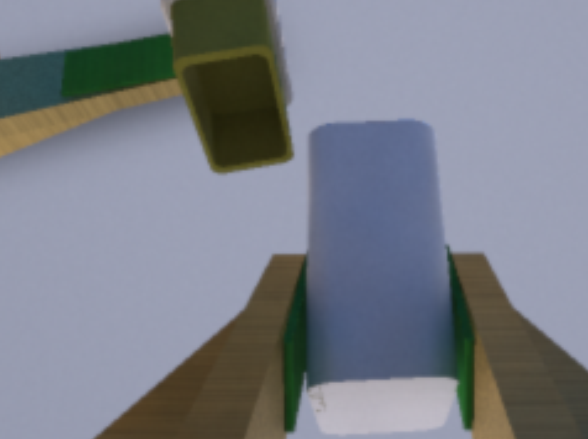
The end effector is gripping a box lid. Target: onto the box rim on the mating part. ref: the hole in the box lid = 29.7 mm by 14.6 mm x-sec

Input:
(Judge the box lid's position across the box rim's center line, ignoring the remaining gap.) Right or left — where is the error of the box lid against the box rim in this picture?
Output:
Right
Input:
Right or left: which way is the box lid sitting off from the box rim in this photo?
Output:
right
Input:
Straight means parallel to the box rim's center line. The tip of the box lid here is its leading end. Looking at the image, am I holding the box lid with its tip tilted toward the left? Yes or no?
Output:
No
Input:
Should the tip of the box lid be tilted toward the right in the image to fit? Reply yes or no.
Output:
no
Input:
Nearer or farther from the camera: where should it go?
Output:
nearer
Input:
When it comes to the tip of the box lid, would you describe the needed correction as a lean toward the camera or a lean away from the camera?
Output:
Away
